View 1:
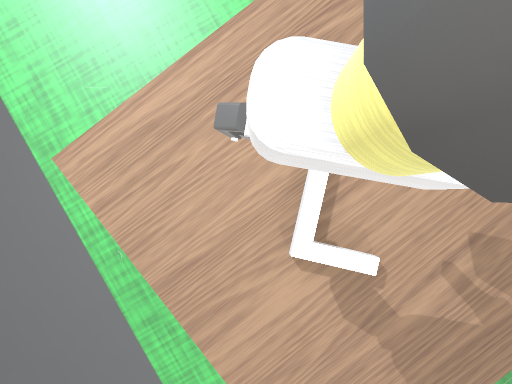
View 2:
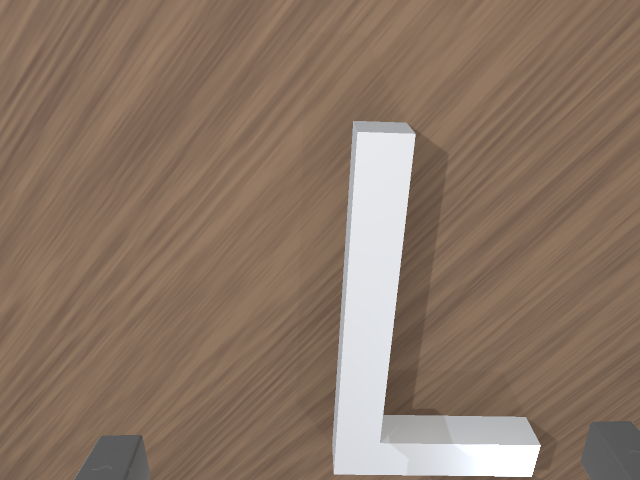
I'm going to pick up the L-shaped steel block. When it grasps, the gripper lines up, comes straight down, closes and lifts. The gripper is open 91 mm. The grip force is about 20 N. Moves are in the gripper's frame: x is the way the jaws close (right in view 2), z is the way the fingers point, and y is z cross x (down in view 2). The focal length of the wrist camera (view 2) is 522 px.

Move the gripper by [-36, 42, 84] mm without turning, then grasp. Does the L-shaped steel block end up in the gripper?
No.

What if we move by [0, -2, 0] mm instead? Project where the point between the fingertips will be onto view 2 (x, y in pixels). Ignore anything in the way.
[367, 443]

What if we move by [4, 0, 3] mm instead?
[386, 439]

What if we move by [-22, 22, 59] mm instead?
[279, 361]

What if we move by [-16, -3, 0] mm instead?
[290, 439]

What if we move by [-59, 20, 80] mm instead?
[178, 322]

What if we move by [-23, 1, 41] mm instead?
[268, 340]
